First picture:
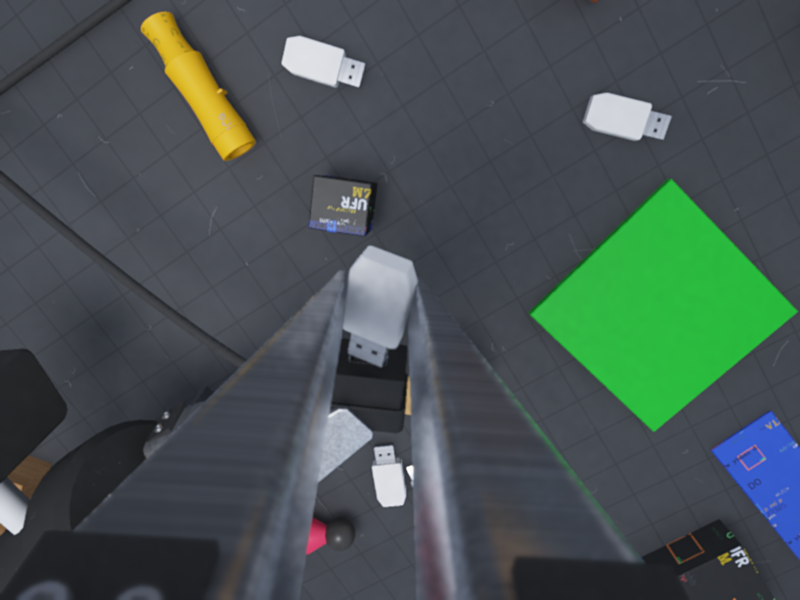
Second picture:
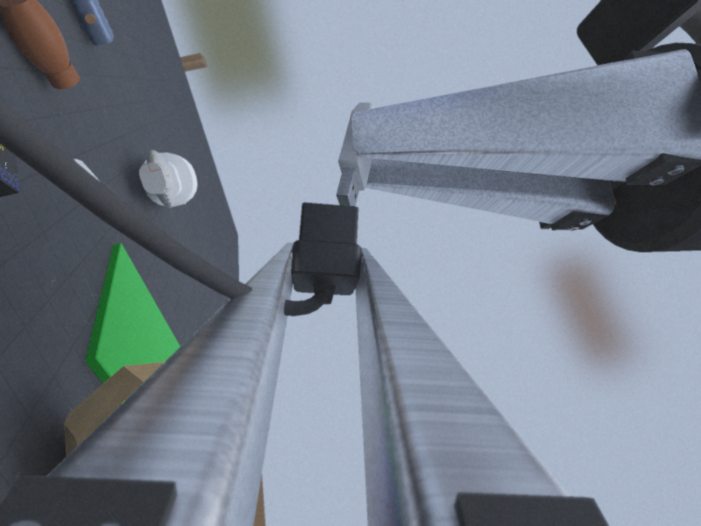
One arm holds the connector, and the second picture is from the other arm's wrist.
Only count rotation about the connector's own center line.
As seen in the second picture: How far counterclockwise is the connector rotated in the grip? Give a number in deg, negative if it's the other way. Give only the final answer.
+19

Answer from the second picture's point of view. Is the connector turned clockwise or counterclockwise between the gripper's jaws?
Counterclockwise
